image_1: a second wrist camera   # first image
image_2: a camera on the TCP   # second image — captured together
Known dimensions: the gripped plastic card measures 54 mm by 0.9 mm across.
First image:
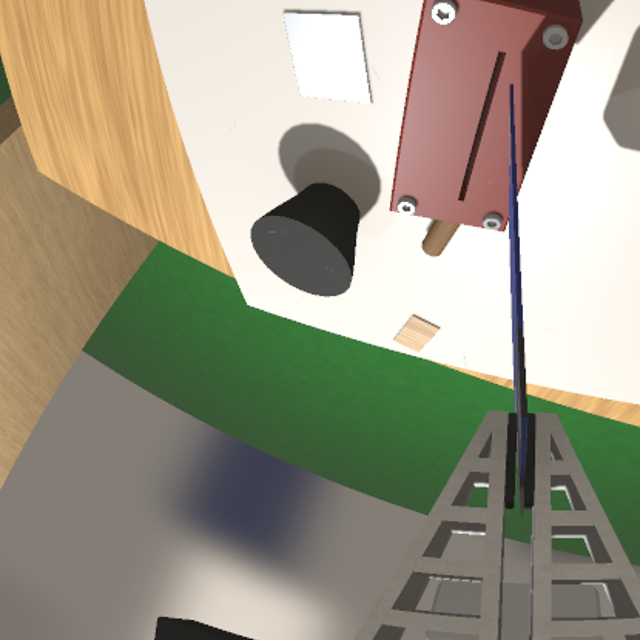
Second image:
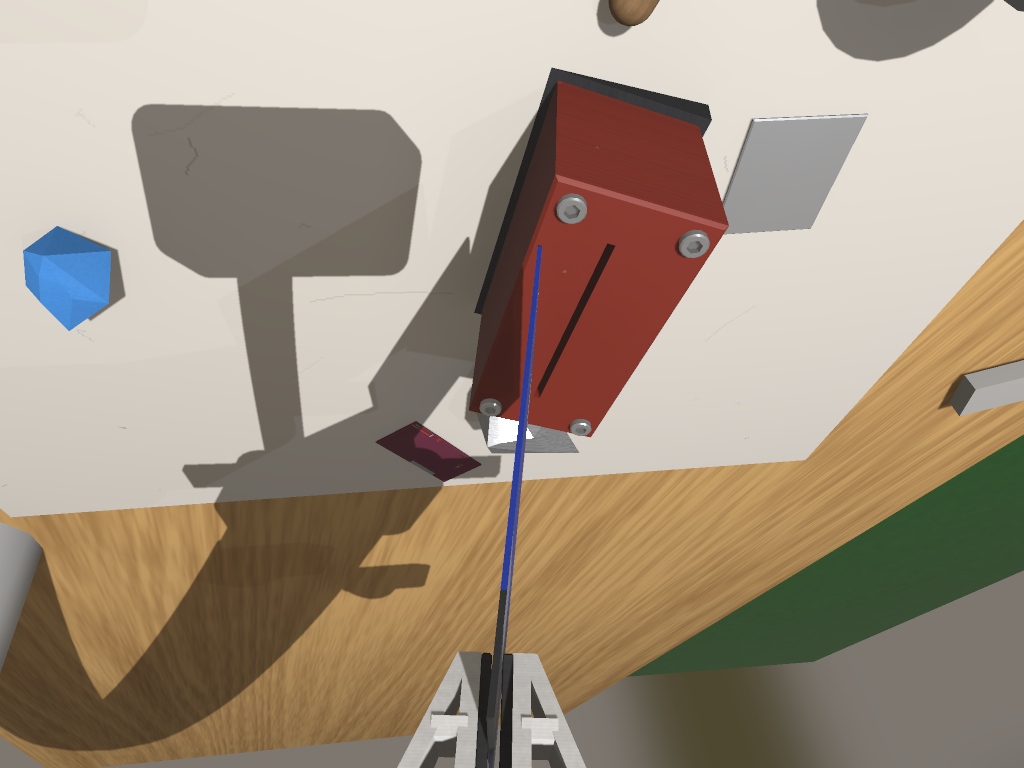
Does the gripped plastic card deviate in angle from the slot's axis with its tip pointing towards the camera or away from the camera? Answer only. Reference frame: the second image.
towards
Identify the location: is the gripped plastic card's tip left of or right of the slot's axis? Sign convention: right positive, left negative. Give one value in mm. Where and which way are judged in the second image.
-8.7
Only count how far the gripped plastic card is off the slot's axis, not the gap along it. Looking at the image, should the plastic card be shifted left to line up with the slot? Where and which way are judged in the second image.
No
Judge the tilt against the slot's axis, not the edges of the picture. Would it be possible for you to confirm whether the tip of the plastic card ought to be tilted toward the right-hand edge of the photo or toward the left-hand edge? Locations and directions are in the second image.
It ought to be tilted toward the left-hand edge.
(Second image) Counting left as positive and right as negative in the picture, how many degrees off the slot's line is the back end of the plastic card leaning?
2°
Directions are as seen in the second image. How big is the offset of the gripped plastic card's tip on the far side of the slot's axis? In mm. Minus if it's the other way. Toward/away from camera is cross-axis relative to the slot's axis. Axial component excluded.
-5.8
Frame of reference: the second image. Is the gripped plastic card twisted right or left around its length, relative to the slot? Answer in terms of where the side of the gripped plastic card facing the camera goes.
left
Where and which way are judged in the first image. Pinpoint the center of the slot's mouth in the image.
[479, 134]
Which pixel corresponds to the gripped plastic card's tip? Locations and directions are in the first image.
[510, 167]
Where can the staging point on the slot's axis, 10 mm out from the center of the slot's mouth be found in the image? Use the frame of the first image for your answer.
[476, 157]
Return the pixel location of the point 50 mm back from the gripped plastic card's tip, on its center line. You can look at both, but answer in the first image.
[515, 318]
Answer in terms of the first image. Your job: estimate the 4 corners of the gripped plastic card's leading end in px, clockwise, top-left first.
[509, 88], [513, 88], [512, 232], [509, 232]
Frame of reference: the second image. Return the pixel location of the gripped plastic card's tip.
[533, 336]
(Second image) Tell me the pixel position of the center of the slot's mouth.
[568, 331]
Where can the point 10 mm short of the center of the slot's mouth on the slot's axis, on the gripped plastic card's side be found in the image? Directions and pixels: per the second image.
[568, 359]
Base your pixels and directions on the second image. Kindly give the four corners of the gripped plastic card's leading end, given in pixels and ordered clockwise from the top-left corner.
[537, 249], [541, 250], [529, 401], [526, 400]
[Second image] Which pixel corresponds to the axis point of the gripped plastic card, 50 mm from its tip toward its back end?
[513, 531]
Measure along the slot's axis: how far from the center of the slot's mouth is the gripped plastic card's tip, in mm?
8.1 mm
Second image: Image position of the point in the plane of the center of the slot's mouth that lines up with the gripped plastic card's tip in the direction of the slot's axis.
[534, 313]
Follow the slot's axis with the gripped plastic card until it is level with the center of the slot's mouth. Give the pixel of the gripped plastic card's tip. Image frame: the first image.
[511, 149]
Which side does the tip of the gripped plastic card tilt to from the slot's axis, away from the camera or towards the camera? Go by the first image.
away
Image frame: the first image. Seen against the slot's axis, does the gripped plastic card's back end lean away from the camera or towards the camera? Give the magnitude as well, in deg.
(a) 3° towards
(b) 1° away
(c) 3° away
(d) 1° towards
a
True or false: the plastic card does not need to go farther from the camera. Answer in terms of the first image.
True
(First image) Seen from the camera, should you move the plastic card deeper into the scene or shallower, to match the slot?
Shallower
